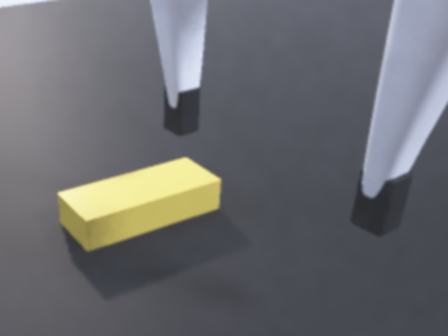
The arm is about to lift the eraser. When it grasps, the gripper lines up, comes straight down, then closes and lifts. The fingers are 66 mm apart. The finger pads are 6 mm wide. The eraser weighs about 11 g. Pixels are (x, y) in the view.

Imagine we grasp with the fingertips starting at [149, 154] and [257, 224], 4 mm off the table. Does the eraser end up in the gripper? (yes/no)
yes
